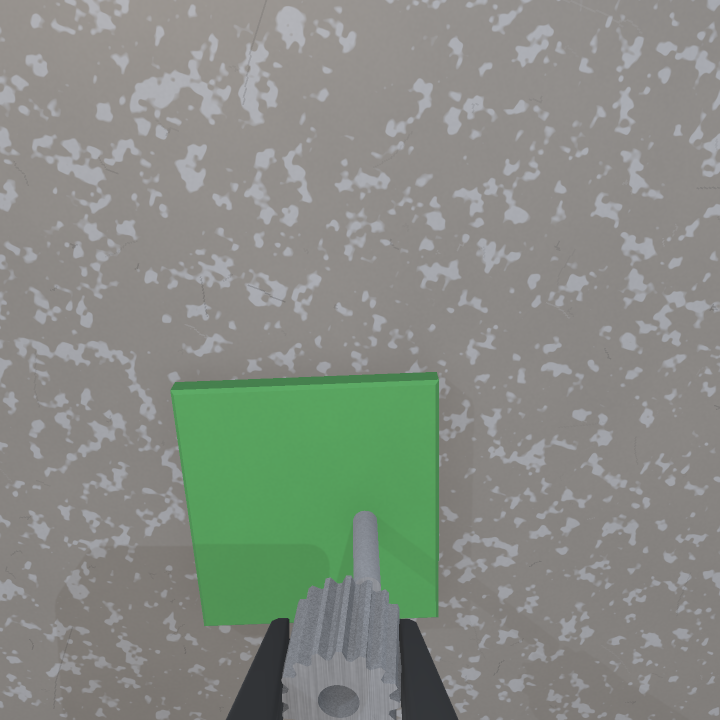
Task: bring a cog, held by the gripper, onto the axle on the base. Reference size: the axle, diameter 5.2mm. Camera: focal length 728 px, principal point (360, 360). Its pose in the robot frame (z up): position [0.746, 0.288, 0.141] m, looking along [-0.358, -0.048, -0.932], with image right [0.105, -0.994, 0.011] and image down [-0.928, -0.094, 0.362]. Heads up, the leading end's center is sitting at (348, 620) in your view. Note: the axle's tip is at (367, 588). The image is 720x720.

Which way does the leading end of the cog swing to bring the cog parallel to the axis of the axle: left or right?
left

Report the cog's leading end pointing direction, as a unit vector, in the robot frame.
[-0.01, -0.08, -1.00]

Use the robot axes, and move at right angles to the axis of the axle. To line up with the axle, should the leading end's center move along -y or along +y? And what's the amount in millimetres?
3.2 mm -y

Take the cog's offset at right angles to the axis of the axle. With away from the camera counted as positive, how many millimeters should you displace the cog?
-3.2 mm

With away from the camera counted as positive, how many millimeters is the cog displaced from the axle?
3.2 mm

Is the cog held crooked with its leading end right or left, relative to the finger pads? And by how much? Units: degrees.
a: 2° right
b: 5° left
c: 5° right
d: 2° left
c

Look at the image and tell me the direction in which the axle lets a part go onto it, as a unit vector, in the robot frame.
[0.00, 0.00, -1.00]

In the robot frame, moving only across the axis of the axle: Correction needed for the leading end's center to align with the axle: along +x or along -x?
+x

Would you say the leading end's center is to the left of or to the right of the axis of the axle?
left

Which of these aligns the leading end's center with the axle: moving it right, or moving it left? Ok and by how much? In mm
3.6 mm right

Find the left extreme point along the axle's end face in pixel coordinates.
(353, 588)

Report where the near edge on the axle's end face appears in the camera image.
(367, 577)

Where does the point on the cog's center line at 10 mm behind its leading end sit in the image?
(343, 659)

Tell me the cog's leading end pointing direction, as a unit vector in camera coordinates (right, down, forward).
[0.07, -0.34, 0.94]

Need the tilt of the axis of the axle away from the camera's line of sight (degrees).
39

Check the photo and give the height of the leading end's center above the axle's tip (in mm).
5.0

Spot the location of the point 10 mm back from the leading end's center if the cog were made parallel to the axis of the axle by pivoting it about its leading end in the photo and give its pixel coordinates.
(348, 660)

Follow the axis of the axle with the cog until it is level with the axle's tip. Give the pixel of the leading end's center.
(348, 602)
